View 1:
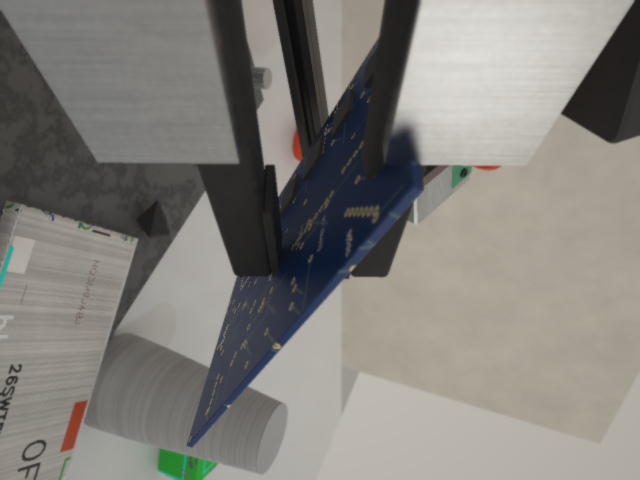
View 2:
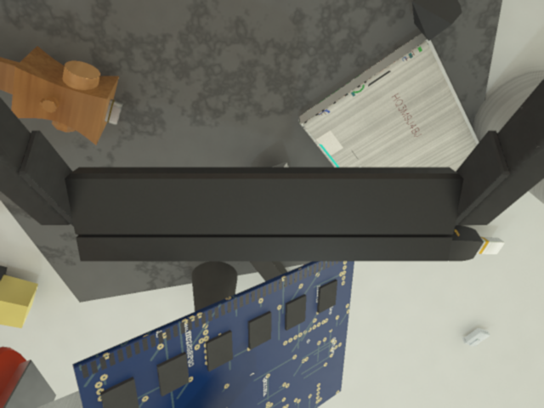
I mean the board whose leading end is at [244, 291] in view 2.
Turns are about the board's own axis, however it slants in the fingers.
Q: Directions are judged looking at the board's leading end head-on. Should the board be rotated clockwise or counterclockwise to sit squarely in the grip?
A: clockwise

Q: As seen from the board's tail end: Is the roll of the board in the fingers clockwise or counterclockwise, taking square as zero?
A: clockwise

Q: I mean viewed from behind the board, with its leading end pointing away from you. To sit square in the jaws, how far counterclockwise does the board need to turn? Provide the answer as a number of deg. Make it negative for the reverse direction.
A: 28

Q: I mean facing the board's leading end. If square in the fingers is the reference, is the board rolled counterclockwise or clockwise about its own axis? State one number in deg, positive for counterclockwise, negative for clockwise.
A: 28
